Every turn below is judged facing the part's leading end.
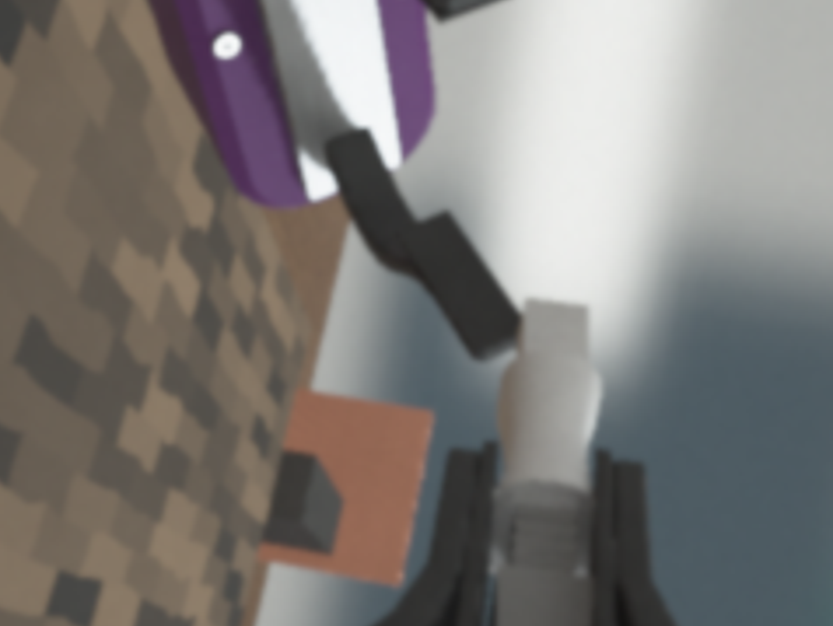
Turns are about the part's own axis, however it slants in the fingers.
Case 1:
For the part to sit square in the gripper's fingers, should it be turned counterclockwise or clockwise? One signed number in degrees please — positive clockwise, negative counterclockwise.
5
